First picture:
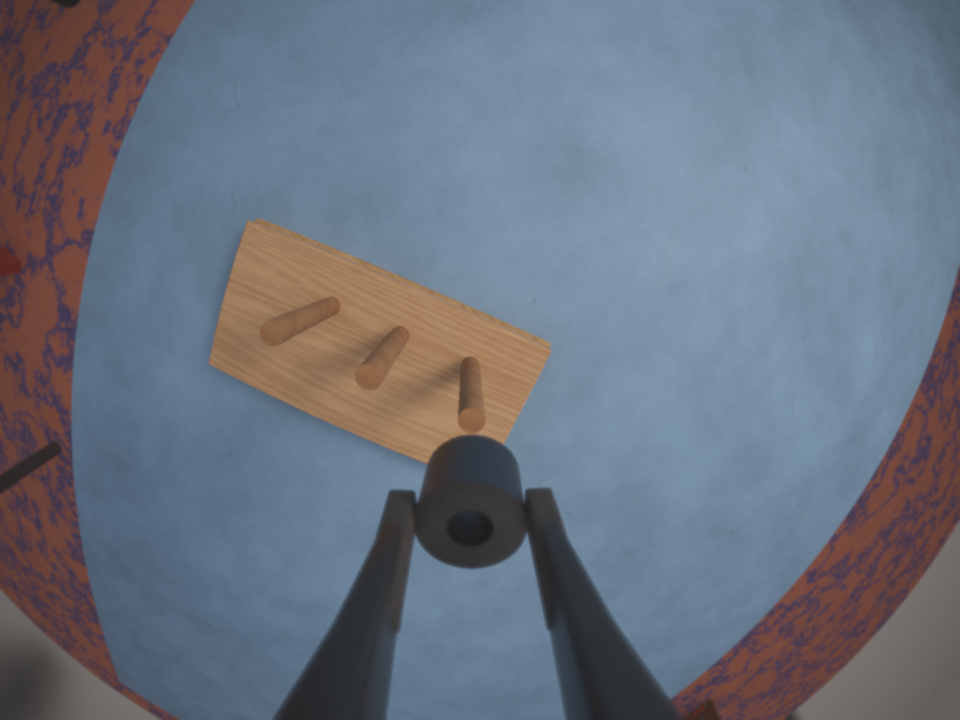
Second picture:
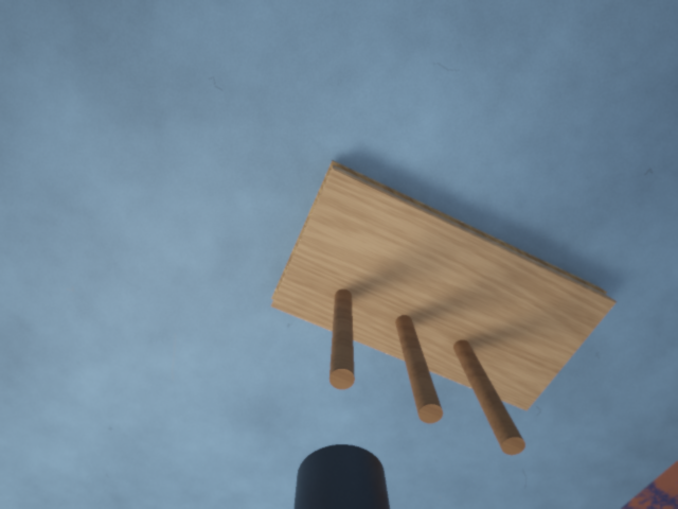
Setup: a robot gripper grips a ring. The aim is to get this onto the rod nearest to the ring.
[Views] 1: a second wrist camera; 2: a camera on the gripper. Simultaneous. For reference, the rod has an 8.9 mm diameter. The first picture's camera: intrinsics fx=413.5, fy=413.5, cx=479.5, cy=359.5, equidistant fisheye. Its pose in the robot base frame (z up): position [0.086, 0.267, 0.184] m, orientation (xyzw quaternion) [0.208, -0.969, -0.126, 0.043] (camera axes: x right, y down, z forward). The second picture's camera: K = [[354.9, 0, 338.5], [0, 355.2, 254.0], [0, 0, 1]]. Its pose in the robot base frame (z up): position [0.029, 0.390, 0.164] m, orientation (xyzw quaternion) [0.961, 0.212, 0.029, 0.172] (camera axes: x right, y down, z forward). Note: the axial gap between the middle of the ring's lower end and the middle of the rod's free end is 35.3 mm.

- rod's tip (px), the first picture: (471, 420)
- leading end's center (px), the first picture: (472, 475)
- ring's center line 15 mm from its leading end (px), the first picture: (470, 512)
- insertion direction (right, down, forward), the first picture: [-0.03, -0.26, 0.96]
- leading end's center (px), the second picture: (340, 476)
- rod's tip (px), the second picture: (341, 379)
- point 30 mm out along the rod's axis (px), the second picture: (340, 454)
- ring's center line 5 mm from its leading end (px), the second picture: (341, 495)
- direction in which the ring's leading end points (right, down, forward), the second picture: [-0.02, -0.35, 0.94]
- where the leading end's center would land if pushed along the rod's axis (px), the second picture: (342, 381)
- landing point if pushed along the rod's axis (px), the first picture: (471, 417)
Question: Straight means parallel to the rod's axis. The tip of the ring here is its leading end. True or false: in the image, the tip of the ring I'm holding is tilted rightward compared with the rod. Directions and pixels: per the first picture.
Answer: True
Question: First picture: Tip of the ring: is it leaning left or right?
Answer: Right.
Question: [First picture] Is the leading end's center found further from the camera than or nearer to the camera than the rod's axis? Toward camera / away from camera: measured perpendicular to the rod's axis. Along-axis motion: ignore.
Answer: nearer
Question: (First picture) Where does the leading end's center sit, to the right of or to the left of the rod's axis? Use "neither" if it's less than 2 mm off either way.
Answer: neither
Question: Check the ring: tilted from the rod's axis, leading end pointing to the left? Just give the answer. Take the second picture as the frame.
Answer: yes
